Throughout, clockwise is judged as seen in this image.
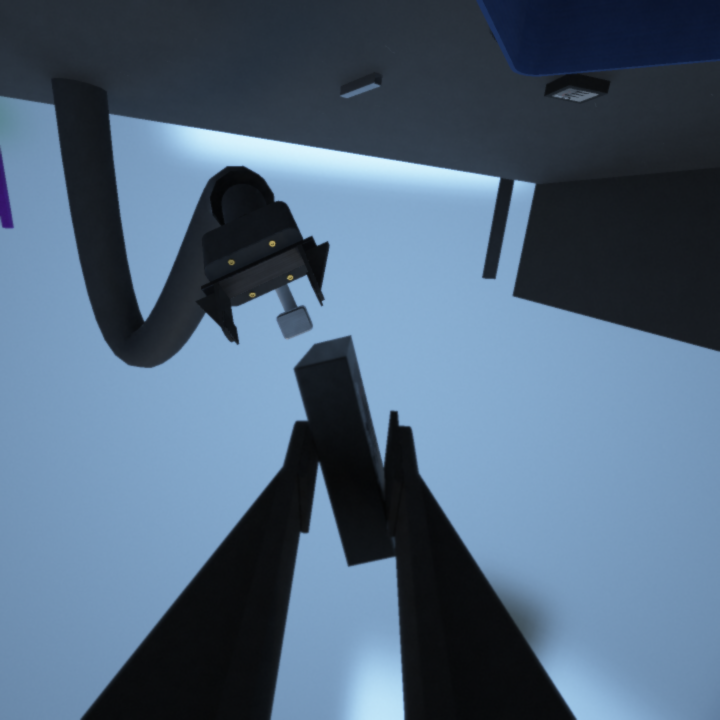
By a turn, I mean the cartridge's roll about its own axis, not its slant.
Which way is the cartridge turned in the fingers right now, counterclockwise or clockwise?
Counterclockwise
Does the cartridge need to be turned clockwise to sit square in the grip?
Yes
